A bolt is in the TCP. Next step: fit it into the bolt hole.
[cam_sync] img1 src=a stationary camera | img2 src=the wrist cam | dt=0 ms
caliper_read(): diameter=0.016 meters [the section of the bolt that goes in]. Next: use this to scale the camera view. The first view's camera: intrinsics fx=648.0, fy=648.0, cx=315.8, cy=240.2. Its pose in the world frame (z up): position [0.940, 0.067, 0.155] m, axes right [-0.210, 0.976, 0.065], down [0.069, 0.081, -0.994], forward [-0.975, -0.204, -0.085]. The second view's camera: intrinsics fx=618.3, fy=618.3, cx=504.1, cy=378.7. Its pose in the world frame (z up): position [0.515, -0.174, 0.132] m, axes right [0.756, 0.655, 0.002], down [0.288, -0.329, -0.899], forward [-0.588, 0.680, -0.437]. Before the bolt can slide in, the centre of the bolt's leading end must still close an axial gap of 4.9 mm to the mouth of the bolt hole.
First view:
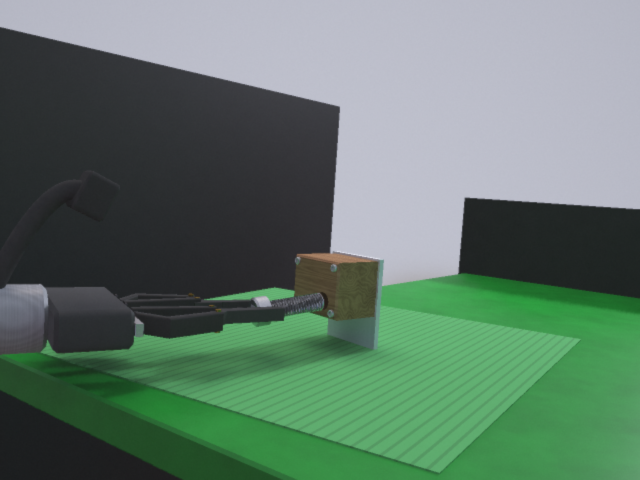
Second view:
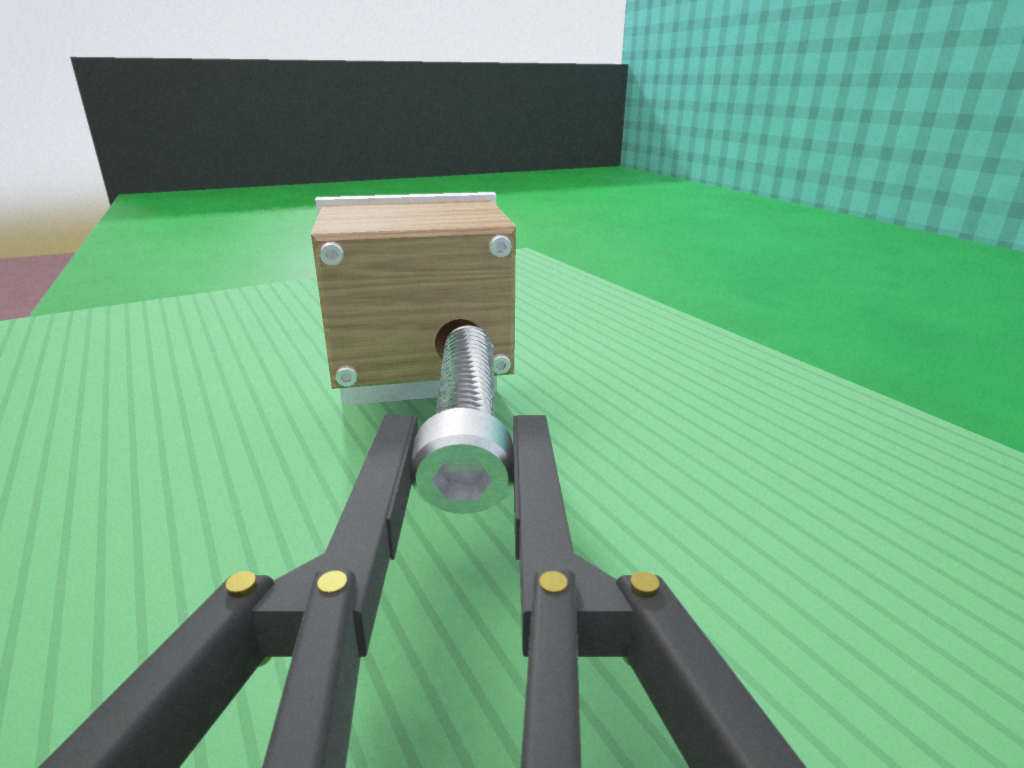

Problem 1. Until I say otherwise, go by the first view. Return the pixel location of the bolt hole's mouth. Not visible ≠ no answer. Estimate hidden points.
(322, 301)
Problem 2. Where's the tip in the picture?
(319, 301)
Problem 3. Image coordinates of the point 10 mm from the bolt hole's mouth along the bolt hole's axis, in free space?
(313, 301)
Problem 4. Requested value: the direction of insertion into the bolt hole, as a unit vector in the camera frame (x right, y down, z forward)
[0.77, 0.00, 0.64]
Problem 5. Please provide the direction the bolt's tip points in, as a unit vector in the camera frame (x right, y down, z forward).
[0.86, -0.10, 0.49]
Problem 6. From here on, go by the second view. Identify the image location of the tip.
(468, 346)
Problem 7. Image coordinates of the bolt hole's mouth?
(459, 342)
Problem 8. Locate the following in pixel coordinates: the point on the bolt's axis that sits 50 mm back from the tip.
(464, 442)
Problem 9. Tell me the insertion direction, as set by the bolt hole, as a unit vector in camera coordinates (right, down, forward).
[-0.19, -0.43, 0.88]
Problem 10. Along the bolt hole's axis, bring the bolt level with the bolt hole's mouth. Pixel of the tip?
(466, 340)
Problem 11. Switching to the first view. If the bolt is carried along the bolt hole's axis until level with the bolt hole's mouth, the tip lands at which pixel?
(324, 301)
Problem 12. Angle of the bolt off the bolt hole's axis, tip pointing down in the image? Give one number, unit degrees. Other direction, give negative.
-4
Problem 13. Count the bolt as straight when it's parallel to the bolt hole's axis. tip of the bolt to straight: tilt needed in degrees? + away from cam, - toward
+11°
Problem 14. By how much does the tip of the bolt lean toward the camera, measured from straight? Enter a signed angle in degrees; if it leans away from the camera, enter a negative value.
11°
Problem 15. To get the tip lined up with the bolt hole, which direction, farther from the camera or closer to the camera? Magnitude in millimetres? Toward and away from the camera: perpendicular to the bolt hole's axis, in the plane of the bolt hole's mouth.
Farther, 2.4 mm
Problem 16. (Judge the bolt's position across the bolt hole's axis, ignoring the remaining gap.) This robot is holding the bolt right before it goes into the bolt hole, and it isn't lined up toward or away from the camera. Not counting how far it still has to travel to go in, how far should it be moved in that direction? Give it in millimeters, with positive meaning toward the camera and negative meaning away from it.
-2.4 mm
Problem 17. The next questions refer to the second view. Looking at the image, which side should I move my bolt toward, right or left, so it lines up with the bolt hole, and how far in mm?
Left, 2.4 mm
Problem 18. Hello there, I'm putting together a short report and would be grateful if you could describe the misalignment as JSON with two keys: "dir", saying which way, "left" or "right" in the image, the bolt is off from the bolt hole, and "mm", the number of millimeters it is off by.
{"dir": "right", "mm": 2.4}
